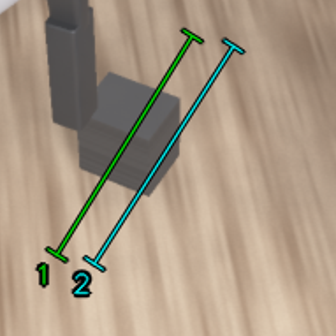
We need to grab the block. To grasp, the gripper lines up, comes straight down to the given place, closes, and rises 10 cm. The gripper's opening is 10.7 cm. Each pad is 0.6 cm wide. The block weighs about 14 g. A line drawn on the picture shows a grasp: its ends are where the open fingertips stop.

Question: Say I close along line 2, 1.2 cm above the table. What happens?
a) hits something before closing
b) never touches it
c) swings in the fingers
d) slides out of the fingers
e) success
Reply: e
